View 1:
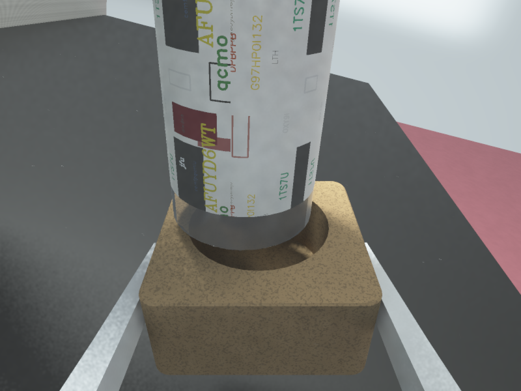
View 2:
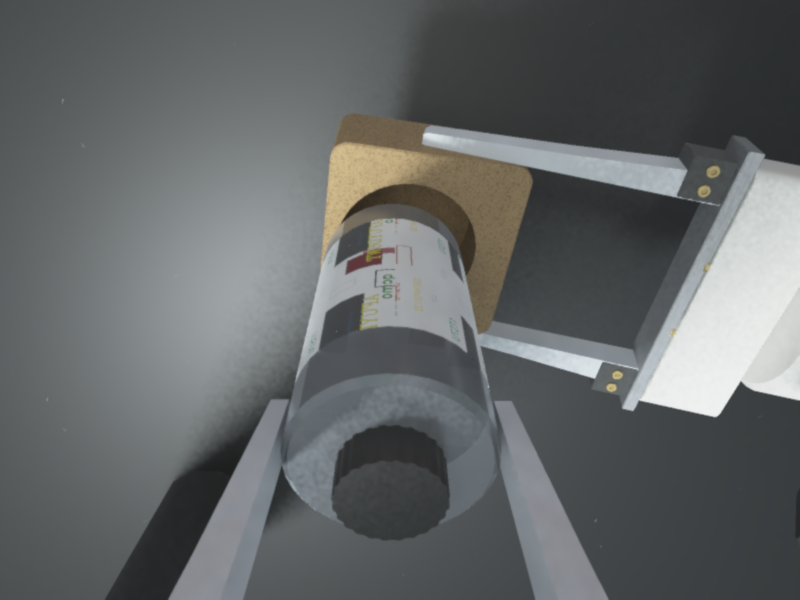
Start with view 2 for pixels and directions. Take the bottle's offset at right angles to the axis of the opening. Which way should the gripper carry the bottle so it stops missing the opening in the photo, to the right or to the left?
It should carry it to the right.

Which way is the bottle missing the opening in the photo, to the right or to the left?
It's missing it to the left.

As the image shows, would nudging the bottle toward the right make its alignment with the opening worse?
No

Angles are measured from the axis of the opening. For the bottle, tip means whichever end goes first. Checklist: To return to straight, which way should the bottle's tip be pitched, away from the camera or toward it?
The tip should be pitched 2° toward the camera.

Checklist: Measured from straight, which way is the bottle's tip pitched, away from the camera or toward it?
The tip is pitched 2° away from the camera.

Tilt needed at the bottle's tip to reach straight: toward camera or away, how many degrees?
Toward, 2°

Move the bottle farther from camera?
No

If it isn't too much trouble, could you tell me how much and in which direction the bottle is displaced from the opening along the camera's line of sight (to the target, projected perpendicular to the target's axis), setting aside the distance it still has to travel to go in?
6 mm away from the camera

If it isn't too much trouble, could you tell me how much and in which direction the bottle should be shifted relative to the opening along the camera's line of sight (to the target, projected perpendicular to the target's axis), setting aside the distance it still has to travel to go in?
6 mm toward the camera
